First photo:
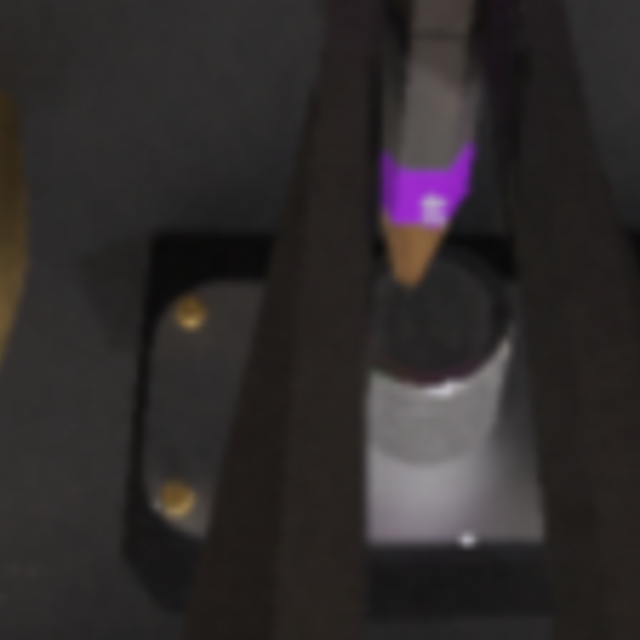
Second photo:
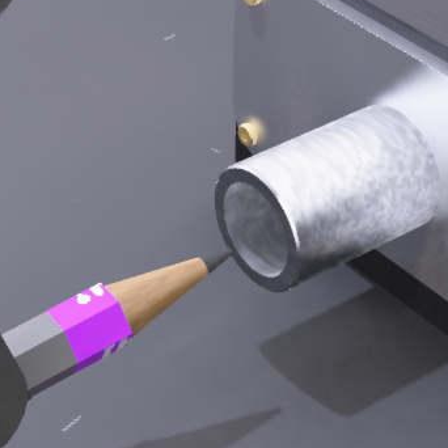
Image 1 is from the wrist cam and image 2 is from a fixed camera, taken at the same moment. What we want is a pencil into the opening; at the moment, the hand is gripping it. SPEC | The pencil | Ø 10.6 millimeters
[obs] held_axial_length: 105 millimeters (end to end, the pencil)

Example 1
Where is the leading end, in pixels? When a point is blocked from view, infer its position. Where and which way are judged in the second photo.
[230, 251]
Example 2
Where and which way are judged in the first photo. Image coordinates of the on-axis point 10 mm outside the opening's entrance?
[431, 280]
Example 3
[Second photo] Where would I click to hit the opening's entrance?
[254, 229]
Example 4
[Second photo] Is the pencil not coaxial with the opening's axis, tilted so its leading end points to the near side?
Yes
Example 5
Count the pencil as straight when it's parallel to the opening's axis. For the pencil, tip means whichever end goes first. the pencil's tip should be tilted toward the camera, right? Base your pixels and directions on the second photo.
no
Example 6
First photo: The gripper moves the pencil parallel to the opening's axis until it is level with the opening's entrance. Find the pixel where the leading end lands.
[405, 320]
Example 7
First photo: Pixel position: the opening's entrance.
[428, 314]
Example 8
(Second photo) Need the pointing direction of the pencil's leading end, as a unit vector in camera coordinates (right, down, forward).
[0.84, -0.43, 0.32]
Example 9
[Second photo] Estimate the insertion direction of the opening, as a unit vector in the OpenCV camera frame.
[0.83, -0.35, 0.44]
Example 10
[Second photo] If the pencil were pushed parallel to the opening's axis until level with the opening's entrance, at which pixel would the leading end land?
[267, 234]
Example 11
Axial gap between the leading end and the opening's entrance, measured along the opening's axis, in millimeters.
7 mm
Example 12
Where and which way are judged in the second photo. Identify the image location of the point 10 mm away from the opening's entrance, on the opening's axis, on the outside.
[204, 252]
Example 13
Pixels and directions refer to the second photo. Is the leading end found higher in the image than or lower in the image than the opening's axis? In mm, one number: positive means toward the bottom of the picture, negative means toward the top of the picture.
+2
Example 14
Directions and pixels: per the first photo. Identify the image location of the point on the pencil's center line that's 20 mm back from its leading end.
[416, 200]
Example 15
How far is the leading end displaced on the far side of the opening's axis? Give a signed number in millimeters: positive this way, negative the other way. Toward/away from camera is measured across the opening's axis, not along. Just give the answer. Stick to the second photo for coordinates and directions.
-3
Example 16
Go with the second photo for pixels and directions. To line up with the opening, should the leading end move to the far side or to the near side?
Far side
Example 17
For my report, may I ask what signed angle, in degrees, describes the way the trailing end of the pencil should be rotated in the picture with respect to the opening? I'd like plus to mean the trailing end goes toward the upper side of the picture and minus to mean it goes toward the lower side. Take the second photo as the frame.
+3°
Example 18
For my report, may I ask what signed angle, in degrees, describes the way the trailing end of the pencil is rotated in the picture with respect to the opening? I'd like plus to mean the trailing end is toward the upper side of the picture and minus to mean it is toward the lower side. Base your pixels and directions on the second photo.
-3°
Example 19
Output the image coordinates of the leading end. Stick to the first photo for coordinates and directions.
[405, 296]
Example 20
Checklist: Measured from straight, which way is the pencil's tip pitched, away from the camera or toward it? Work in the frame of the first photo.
The tip is pitched 8° toward the camera.
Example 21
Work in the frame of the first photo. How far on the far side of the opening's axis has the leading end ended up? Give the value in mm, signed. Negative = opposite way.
-1
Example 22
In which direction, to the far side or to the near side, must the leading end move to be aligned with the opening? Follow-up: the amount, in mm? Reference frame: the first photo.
1 mm to the far side
